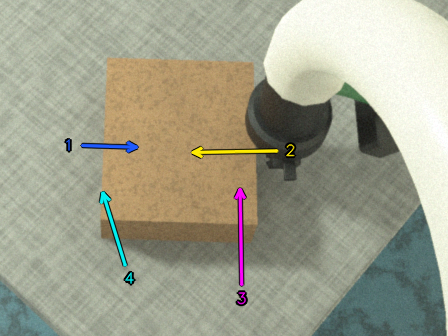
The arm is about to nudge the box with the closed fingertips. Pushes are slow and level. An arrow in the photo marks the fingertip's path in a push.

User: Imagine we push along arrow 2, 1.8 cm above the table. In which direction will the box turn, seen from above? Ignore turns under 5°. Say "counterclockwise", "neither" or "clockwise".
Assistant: neither
